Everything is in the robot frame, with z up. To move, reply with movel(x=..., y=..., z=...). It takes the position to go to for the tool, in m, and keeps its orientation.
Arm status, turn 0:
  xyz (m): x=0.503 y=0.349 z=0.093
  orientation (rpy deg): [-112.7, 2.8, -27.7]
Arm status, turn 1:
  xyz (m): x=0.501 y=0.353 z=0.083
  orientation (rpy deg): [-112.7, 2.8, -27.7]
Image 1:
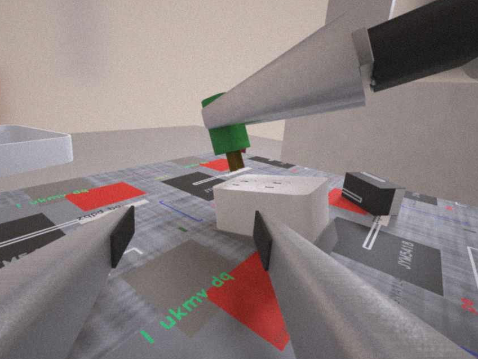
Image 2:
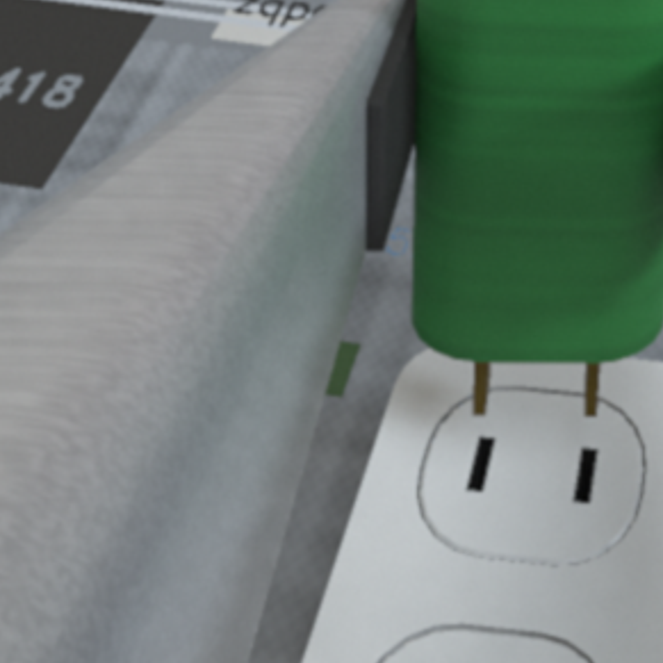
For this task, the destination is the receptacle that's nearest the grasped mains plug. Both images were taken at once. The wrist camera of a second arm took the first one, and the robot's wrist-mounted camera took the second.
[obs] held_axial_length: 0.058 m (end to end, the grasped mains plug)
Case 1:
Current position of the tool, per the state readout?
x=0.501 y=0.353 z=0.083
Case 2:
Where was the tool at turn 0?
x=0.503 y=0.349 z=0.093
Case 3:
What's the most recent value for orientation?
[-112.7, 2.8, -27.7]
